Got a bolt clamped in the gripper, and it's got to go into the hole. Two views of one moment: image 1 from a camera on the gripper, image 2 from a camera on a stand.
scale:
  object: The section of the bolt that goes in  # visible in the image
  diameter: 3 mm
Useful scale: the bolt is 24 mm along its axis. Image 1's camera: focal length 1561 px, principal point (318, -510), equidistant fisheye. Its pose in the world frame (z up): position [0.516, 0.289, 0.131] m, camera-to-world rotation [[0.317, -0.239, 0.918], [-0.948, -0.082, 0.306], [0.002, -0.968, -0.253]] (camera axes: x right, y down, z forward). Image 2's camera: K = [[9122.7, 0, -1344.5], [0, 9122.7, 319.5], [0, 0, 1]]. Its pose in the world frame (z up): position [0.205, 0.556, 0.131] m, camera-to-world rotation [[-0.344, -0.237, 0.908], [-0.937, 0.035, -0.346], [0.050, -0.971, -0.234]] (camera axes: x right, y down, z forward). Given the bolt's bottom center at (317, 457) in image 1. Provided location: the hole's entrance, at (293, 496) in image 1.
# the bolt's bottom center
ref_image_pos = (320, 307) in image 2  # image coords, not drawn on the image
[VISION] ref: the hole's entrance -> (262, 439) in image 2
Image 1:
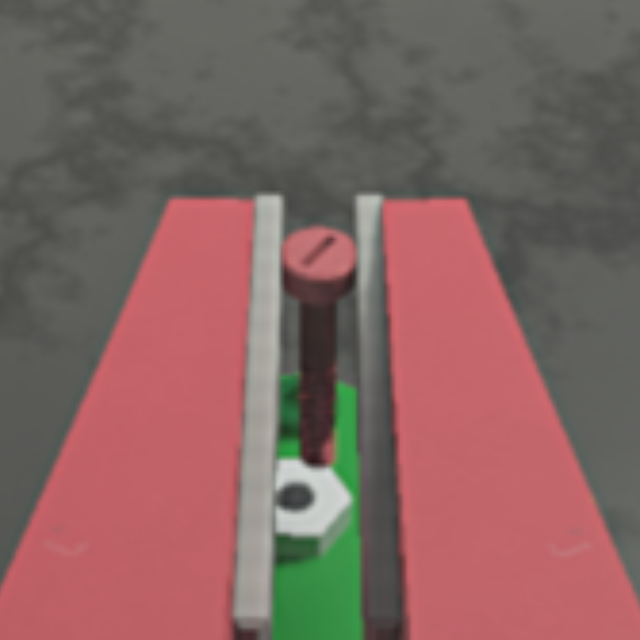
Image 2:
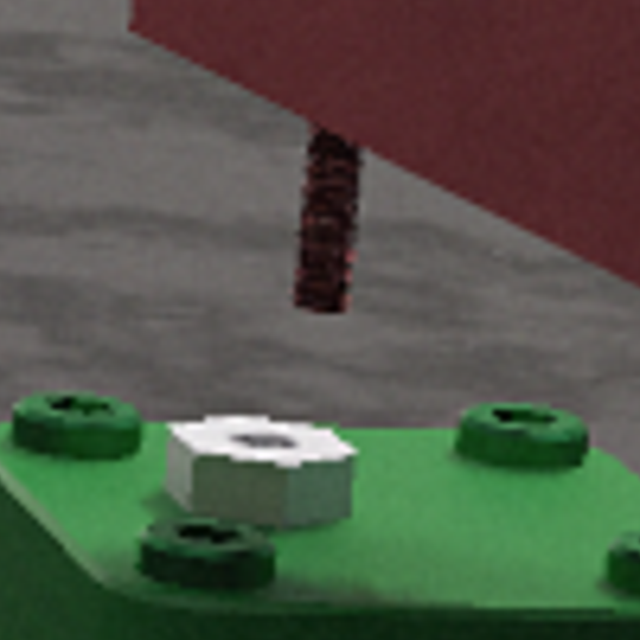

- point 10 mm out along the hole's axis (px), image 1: (293, 423)
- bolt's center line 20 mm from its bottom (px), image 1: (317, 289)
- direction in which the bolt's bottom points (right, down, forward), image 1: [0.00, 0.97, 0.25]
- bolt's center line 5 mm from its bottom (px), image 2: (329, 211)
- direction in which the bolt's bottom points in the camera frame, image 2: [-0.05, 0.97, 0.23]
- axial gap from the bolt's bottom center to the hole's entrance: 7.0 mm
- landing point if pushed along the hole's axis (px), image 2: (307, 441)
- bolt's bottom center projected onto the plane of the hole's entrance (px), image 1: (317, 507)

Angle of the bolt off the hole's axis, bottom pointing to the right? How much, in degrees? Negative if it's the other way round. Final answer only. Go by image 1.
0

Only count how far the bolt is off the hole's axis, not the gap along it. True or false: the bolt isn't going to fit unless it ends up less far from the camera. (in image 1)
False

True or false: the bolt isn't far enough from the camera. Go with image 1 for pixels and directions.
True

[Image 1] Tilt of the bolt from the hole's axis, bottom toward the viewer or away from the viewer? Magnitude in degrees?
0 degrees
